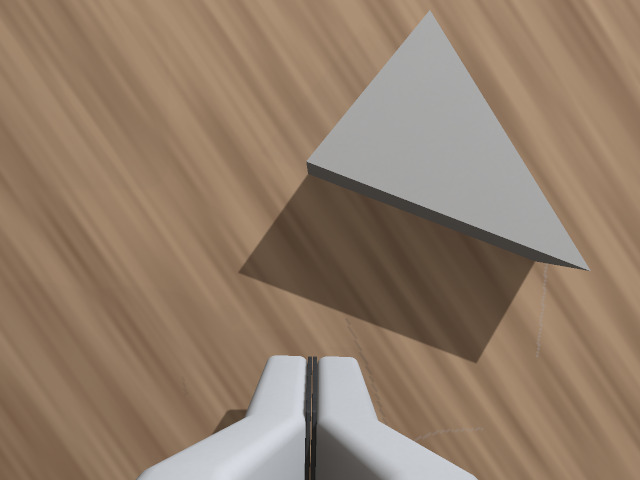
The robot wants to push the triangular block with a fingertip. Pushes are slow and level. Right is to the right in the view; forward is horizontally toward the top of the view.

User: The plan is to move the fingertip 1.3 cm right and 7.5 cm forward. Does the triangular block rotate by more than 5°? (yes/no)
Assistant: yes
